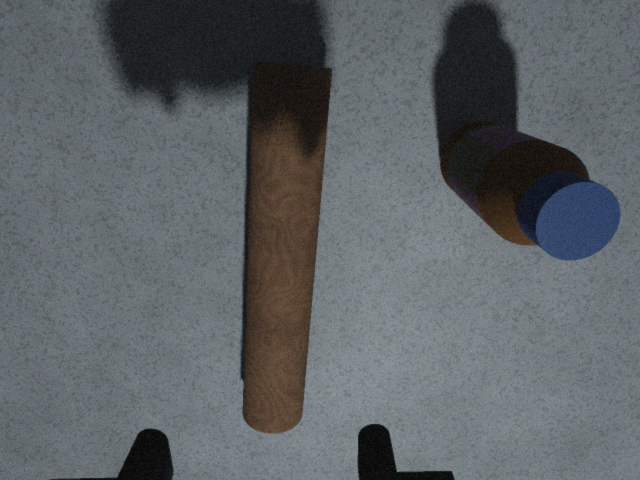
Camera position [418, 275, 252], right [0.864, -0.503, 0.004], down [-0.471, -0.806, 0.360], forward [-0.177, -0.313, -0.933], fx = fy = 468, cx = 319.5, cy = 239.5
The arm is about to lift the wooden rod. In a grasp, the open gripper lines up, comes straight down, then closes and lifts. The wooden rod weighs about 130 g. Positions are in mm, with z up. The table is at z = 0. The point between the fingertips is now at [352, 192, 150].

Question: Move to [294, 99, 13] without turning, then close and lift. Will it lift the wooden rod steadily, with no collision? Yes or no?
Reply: No

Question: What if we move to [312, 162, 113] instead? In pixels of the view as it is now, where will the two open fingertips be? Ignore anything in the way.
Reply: [162, 470] and [296, 467]

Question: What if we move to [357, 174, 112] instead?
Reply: [239, 402] and [382, 399]

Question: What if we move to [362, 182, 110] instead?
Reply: [242, 377] and [386, 374]

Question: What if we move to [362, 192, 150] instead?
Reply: [199, 439] and [387, 436]
